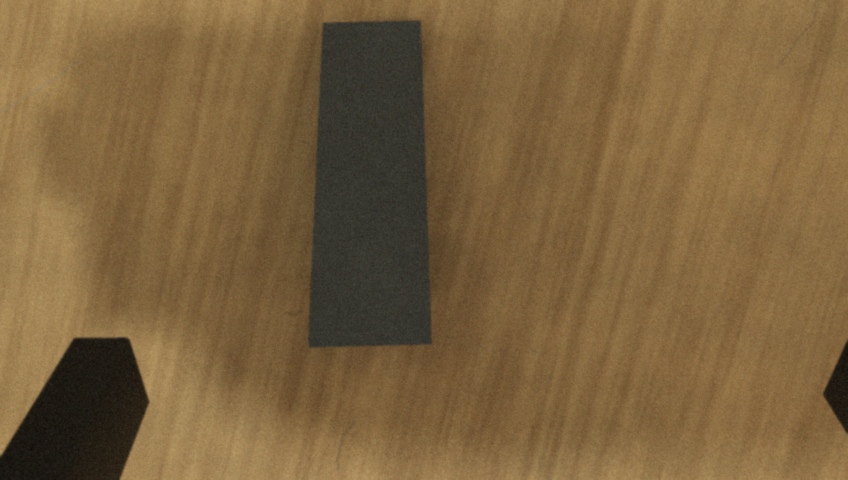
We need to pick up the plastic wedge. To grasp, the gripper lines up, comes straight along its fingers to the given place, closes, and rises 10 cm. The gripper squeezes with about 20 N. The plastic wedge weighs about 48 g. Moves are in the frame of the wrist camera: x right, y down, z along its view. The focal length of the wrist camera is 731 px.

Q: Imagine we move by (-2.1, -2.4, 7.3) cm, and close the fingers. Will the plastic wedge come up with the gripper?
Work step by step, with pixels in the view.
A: Open fingertips: (170, 220) and (583, 216)
Their height above the table: 2.2 cm
Way in: clear.
The fingers overlap it by 3.6 cm from their tips.
Width at the pads: 2.5 cm
Once gripped, the pads press on it head-on.
Weight: about 48 g
Center of mass: (374, 210)
The pads can hold that.
Answer: Yes.

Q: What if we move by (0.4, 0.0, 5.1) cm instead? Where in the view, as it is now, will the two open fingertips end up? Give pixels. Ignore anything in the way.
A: (249, 329) and (720, 323)
